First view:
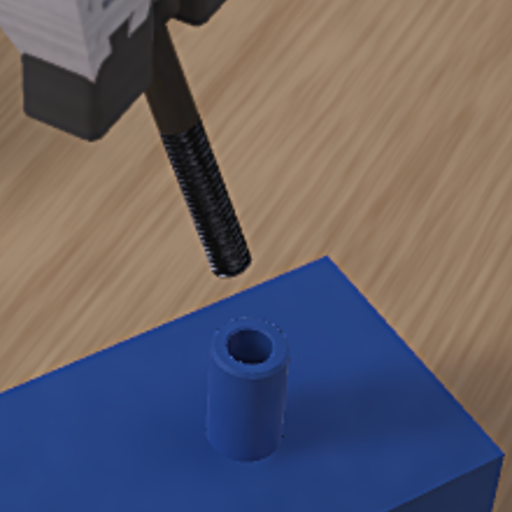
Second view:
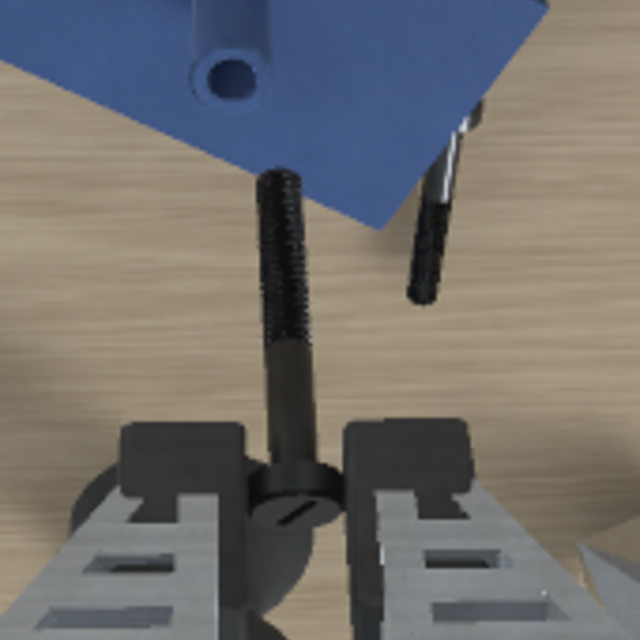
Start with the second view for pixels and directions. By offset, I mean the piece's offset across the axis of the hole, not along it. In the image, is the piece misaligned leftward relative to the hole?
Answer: No
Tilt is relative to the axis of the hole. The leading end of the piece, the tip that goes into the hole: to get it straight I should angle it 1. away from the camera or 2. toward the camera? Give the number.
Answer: 1
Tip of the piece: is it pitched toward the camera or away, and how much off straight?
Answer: Toward, 21°
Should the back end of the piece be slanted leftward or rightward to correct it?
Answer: It should be slanted leftward.
